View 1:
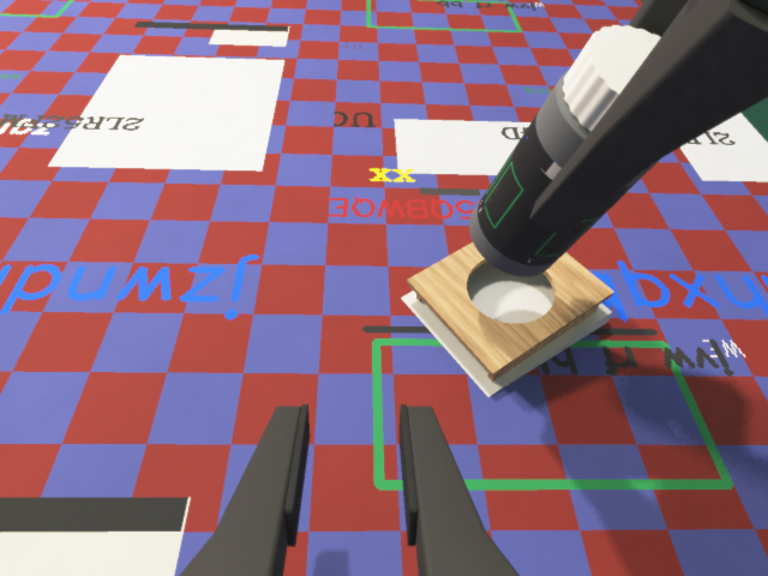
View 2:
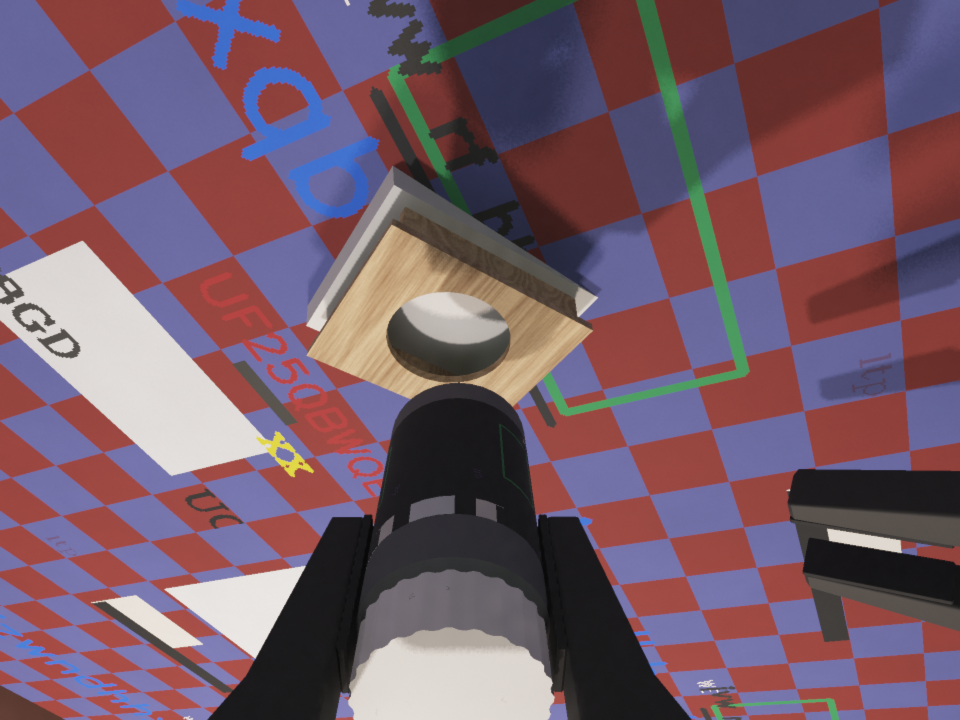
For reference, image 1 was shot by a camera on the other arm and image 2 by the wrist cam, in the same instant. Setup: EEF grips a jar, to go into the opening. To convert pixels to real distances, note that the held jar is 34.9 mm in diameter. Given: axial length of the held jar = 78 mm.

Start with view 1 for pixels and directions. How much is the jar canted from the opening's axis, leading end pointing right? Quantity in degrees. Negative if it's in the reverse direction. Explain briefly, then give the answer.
Leading end at [511, 238]
10 mm back along its center line: [523, 223]
If it were straight, that would be at [515, 219]
The difference has a component of 9.1 px right
At about 2.88 px/mm, that's 9.1 / 2.88 = 3.2 mm
Its back end leans asin(3.2 / 10) = 19° that way, so its leading end points left
Answer: -19

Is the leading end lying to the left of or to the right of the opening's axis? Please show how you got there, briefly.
Leading end at [511, 238], opening at [510, 287]
Gap along the axis ≈ 33.6 mm
Pushed straight in, it lands at [500, 292]
Its miss has a component of 9.0 px left
Scale that way ≈ 2.42 px/mm
Offset = 9.0 / 2.42 = 3.7 mm
Answer: left

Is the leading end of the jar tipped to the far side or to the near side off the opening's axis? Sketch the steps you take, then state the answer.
Leading end at [511, 238]
10 mm back along its center line: [523, 223]
If it were straight, that would be at [515, 219]
The difference has a component of 1.2 px to the near side
At about 1.99 px/mm, that's 1.2 / 1.99 = 0.6 mm
Its back end leans asin(0.6 / 10) = 3° that way, so its leading end points to the far side
Answer: far side

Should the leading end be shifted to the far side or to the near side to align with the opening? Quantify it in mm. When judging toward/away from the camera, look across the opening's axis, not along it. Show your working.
View 1: leading end at [511, 238], opening at [510, 287]
View 2: leading end at [458, 436], opening at [448, 340]
Let g be the gap along the axis, d the offset away from view 1's camera, and s the offset to the right in view 1
s ≈ -3.7 mm
In view 1 it looks 17.9 mm out along the axis: 0.62 g + 0.78 d + 0.01 s = 17.9
In view 2 it looks 4.4 mm across the axis (right is positive): -0.98 d - 0.18 s = 4.4
Solving: g = 33.7 mm, d = -3.8 mm
Answer: far side, 3.8 mm
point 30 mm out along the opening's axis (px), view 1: [521, 239]
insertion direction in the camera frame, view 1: [0.06, 0.61, 0.79]
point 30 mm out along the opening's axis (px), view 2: [443, 418]
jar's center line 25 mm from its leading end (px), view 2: [456, 496]
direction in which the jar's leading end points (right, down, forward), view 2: [-0.02, -0.45, 0.89]
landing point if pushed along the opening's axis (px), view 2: [462, 348]
